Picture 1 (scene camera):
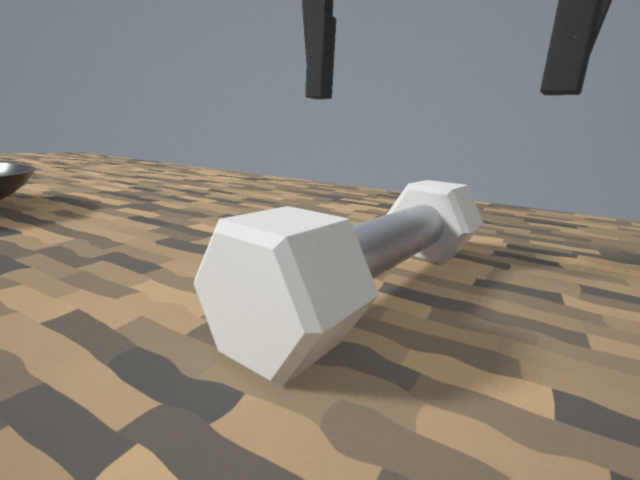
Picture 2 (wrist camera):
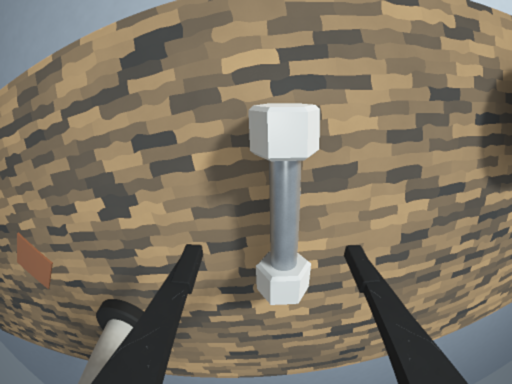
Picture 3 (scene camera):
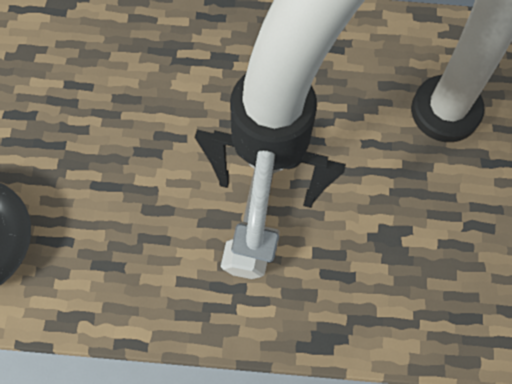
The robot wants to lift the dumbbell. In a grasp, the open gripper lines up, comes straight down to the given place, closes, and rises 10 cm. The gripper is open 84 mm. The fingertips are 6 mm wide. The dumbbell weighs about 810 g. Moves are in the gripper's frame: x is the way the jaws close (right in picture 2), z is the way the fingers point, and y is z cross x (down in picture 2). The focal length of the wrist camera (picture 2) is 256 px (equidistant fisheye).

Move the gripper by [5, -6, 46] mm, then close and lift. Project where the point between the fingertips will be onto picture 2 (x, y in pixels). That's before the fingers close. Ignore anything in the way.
[279, 207]

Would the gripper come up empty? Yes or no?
Yes

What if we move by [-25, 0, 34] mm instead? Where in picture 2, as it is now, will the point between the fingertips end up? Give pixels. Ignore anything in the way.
[237, 222]

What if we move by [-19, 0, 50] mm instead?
[246, 211]
